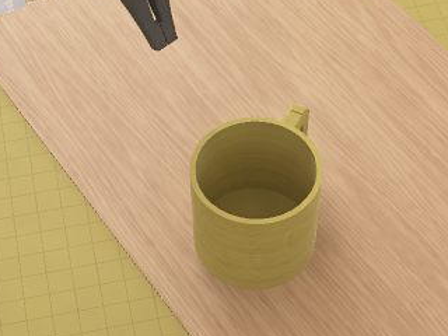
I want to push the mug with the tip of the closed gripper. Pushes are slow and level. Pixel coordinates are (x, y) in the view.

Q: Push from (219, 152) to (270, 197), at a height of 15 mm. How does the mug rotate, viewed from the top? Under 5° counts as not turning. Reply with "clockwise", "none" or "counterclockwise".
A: clockwise
